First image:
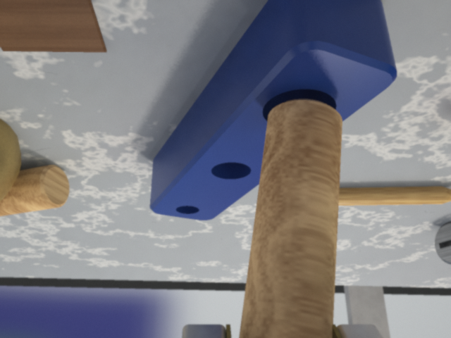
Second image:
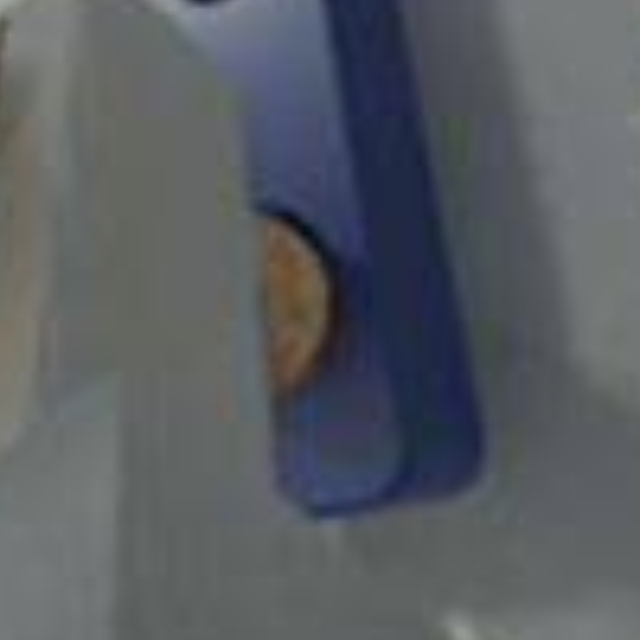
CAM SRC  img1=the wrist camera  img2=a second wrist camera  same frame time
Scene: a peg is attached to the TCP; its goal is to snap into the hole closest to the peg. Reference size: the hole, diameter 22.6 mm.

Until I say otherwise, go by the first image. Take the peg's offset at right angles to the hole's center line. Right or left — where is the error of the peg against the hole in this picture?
Right
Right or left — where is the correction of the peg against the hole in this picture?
Left
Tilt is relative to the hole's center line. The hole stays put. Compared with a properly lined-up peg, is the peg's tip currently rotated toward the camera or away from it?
The tip is rotated 2° away from the camera.
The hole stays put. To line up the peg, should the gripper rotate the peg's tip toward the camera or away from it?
Rotate the tip 2° toward the camera.
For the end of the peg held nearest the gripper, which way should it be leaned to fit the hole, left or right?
right
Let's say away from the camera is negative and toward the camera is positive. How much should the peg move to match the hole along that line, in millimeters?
-1 mm
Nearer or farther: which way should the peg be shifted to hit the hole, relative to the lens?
Farther
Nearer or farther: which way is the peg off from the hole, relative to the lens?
Nearer
